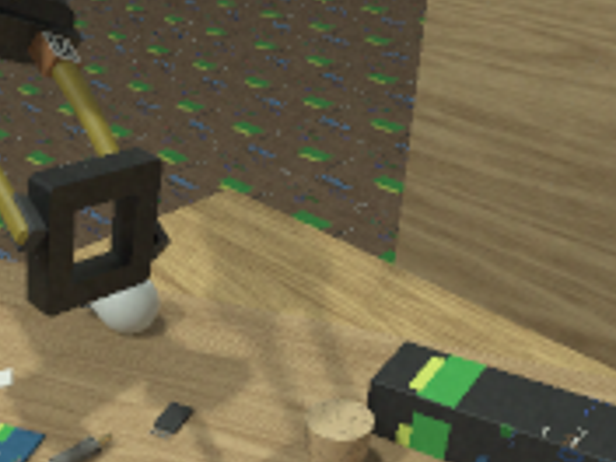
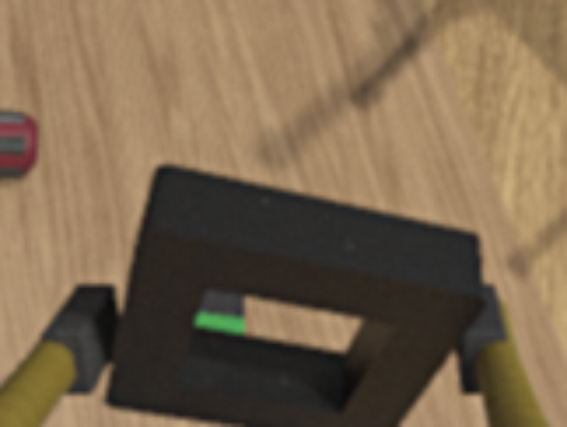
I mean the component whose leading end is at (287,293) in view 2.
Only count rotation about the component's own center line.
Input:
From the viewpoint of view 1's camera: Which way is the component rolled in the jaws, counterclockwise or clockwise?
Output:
Counterclockwise
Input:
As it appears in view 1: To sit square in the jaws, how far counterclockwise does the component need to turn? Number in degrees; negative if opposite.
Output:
-19
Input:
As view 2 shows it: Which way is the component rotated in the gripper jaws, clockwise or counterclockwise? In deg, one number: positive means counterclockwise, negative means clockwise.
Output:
-19
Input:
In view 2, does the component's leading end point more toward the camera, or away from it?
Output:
Away
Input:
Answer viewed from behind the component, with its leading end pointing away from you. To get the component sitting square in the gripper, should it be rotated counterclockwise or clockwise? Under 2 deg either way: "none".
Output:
Counterclockwise
